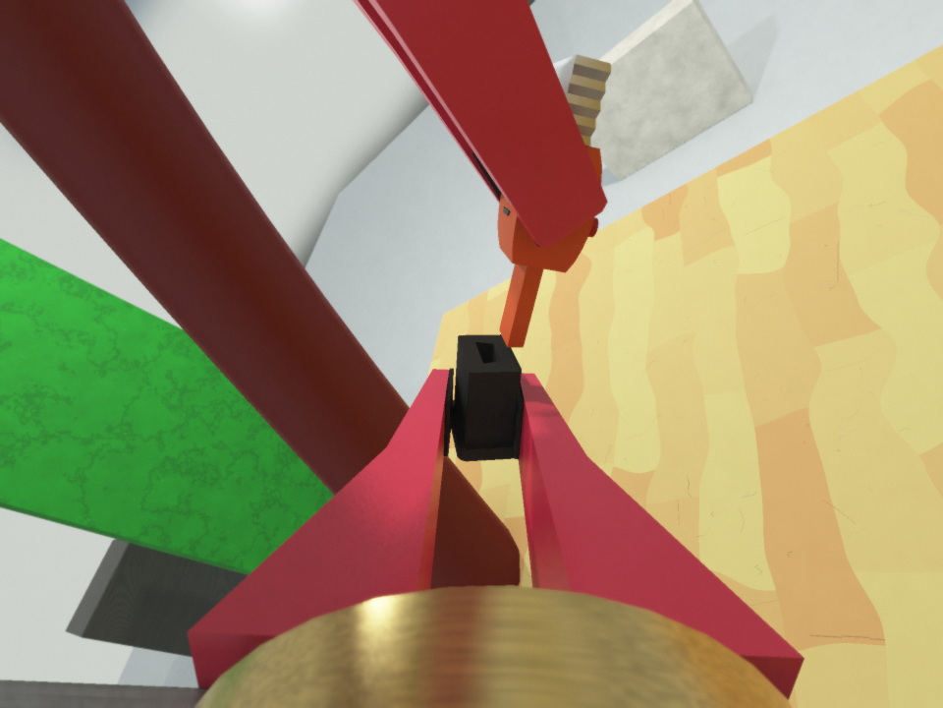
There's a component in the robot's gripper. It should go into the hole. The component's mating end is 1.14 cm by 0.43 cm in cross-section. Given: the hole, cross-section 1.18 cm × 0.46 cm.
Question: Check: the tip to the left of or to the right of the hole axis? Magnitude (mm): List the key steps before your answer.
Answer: Tip at (511, 339), hole at (488, 352)
Gap along the axis ≈ 4.1 mm
Pushed straight in, it lands at (509, 354)
Its miss has a component of 21.4 px to the right
Scale that way ≈ 3.96 px/mm
Offset = 21.4 / 3.96 = 5.4 mm
Final answer: 5.4 mm right
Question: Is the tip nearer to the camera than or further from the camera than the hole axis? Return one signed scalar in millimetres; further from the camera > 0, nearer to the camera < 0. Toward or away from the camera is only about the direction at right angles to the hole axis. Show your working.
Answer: Tip at (511, 339), hole at (488, 352)
Gap along the axis ≈ 4.1 mm
Pushed straight in, it lands at (509, 354)
Its miss has a component of 0.2 px nearer to the camera
Scale that way ≈ 1.82 px/mm
Offset = 0.2 / 1.82 = 0.1 mm
Final answer: -0.1
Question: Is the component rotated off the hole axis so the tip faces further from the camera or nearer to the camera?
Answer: nearer
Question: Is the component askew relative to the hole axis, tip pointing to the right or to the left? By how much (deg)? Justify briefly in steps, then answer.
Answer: Tip at (511, 339)
50 mm back along its center line: (564, 124)
If it were straight, that would be at (535, 120)
The difference has a component of 30.7 px to the right
At about 4.82 px/mm, that's 30.7 / 4.82 = 6.4 mm
Its rear end leans asin(6.4 / 50) = 7° that way, so its tip points to the left
Final answer: 7 deg left
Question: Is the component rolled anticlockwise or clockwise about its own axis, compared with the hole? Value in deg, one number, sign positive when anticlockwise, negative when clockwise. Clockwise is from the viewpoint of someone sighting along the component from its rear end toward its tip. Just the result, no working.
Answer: -3
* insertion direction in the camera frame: [-0.06, 0.88, 0.47]
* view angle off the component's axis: 70 deg
